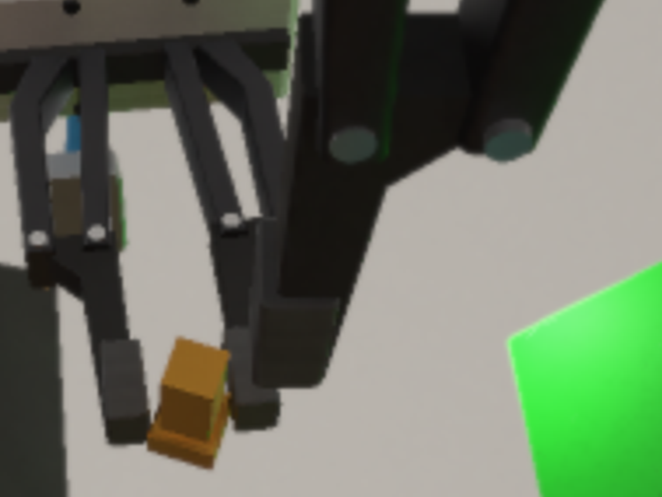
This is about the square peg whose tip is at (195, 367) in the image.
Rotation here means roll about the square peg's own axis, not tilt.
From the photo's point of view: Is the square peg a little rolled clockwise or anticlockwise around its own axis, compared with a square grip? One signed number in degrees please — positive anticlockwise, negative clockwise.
-25
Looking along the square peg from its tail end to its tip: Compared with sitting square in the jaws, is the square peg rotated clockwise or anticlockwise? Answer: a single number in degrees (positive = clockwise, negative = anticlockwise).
-25
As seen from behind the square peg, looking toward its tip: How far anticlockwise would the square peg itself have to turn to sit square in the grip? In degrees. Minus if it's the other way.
-25
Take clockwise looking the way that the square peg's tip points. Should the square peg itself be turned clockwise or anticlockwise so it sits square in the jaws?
Clockwise
